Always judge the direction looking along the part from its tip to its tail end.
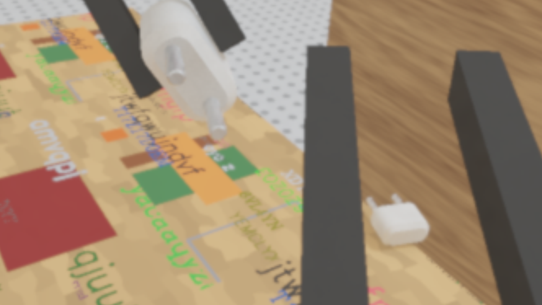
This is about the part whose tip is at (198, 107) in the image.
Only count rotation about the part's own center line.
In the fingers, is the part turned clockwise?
no
